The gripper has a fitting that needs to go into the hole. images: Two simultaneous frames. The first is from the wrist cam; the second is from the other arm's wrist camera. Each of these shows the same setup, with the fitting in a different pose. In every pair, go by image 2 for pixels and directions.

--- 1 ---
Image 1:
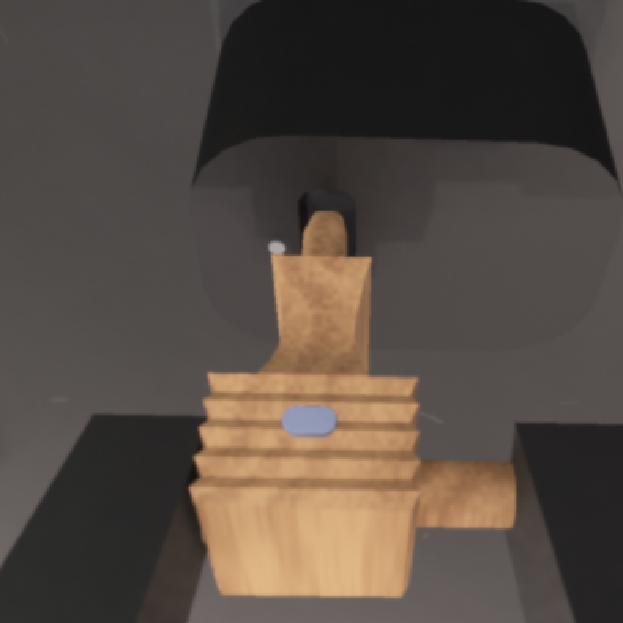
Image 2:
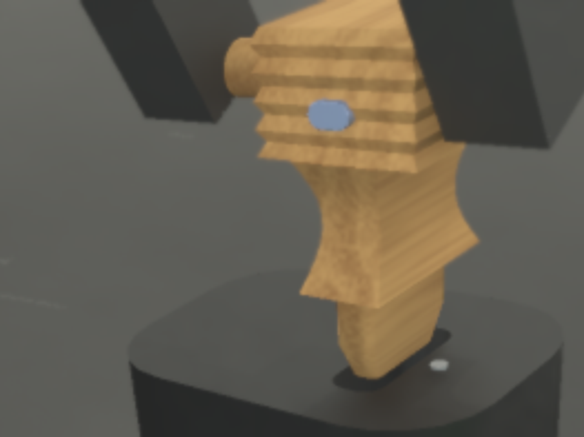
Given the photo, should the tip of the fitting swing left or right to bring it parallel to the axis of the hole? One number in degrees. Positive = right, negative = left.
0
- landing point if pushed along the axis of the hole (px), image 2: (392,357)

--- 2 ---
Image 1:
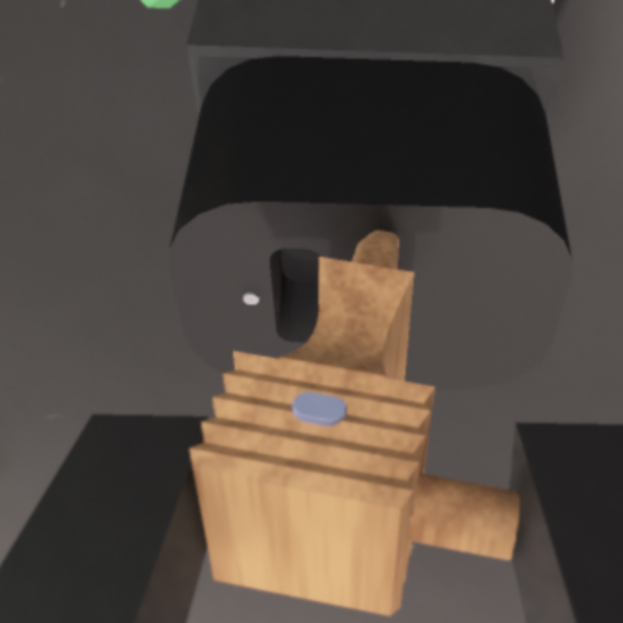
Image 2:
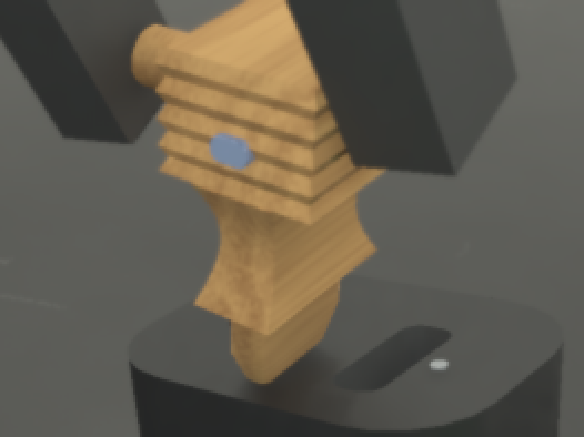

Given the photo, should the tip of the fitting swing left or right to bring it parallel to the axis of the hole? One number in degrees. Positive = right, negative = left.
6
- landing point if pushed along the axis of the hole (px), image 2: (284,363)
